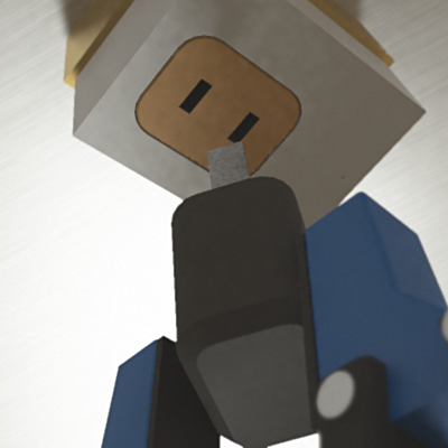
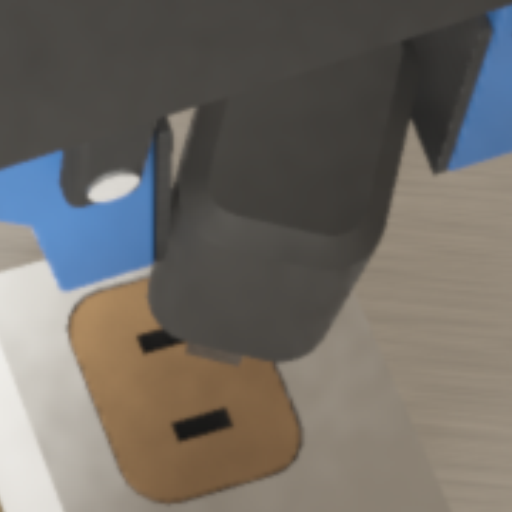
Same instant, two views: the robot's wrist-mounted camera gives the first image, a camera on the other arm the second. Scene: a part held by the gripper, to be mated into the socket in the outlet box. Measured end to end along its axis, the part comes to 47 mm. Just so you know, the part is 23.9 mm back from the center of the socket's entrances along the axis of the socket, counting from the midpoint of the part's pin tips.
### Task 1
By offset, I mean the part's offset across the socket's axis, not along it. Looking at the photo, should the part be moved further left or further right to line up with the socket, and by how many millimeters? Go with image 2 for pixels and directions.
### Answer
Further right, 1.0 mm
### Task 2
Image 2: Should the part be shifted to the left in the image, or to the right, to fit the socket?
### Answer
It should be shifted to the right.
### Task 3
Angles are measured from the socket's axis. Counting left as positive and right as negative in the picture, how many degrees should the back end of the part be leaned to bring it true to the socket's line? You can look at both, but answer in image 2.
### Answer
-6°
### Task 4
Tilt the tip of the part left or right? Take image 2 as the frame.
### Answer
Left
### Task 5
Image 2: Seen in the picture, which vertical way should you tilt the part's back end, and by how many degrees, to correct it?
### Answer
Up, 2°
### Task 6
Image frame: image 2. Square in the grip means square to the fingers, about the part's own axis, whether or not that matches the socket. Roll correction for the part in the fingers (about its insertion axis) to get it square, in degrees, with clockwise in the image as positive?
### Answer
-31°
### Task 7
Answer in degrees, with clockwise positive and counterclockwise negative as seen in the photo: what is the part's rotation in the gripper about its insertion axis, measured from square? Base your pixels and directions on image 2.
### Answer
+31°
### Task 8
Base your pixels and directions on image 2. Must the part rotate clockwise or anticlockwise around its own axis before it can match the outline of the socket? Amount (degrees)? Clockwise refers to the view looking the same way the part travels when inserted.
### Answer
34° anticlockwise
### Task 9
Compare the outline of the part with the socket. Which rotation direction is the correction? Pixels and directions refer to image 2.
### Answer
Counterclockwise
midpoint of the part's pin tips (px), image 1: [235, 176]
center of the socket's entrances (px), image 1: [220, 112]
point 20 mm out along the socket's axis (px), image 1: [235, 160]
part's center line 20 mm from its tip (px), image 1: [248, 251]
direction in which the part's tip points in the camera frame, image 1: [-0.12, -0.59, 0.80]
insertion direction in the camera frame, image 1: [-0.18, -0.51, 0.84]
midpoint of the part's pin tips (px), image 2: [224, 306]
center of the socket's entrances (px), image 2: [184, 380]
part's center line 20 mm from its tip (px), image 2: [254, 235]
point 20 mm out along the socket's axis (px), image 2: [224, 316]
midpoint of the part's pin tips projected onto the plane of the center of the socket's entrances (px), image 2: [176, 383]
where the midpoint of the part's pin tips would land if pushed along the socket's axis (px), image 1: [217, 117]
